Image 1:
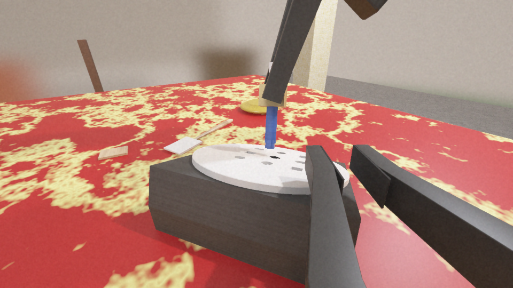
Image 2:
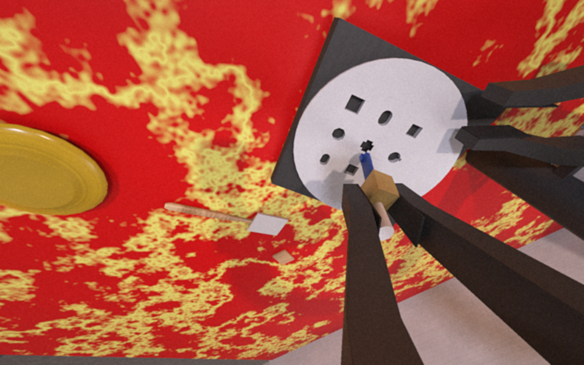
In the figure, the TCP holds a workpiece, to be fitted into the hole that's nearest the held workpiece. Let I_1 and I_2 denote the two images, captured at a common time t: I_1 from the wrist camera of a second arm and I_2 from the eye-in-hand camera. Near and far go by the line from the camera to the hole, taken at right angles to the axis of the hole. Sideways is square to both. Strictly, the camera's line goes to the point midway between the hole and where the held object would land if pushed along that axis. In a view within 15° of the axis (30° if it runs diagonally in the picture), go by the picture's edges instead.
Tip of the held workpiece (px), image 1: (269, 148)
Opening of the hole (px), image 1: (274, 157)
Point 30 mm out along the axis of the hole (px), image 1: (279, 125)
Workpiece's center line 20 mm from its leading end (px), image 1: (271, 126)
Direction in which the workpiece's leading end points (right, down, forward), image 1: [-0.06, 0.99, 0.09]
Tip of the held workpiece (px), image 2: (364, 156)
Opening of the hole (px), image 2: (366, 146)
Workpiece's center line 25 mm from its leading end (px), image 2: (369, 174)
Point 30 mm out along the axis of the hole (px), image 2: (376, 164)
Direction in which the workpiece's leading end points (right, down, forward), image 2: [0.15, -0.60, 0.79]
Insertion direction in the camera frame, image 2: [0.07, -0.55, 0.83]
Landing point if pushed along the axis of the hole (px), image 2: (362, 152)
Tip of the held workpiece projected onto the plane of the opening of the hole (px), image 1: (268, 156)
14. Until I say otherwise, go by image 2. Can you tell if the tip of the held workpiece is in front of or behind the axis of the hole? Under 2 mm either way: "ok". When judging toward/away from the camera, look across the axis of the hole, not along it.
Behind
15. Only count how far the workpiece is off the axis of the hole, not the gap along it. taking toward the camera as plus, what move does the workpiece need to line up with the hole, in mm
+3.5 mm
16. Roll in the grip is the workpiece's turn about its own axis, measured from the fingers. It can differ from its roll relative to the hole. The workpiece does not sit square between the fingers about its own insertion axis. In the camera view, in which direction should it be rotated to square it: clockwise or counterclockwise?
Counterclockwise
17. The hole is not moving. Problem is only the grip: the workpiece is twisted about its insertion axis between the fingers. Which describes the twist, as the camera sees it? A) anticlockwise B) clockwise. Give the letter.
B
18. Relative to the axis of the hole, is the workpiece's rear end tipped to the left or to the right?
Left
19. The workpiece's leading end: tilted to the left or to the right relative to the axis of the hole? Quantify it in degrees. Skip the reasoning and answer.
Right, 6°
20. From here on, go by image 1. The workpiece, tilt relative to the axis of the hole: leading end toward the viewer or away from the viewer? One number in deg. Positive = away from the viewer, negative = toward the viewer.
-4
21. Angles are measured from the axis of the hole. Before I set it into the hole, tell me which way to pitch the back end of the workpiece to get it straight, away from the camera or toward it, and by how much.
Toward the camera by 4°
